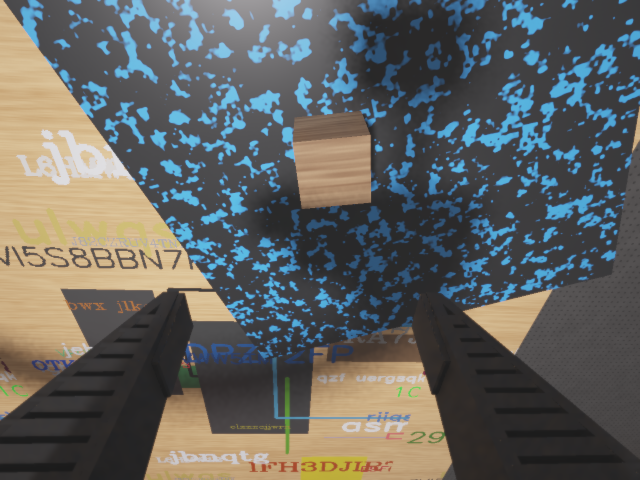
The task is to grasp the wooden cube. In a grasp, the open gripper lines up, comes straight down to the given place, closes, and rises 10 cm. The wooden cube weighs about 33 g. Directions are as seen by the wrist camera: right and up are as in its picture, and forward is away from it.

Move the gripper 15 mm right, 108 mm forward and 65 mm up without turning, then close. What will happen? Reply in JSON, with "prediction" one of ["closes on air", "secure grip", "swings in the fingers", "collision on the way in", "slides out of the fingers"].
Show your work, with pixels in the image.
Open fingertips: (280, 163) and (393, 165)
Their height above the table: 10 mm
Way in: clear.
The fingers overlap it by 28 mm from their tips.
Width at the pads: 39 mm
Once gripped, the pads press on it about 5° from head-on.
Weight: about 33 g
Center of mass: (331, 159), 8 mm horizontally from the middle of where it's gripped
The pads can hold that.
Answer: {"prediction": "secure grip"}

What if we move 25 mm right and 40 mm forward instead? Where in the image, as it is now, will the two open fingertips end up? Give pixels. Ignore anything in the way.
(286, 290) and (450, 291)

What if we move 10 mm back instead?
(176, 316) and (424, 316)

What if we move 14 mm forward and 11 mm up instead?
(204, 268) and (404, 269)

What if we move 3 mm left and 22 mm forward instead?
(202, 297) and (390, 298)
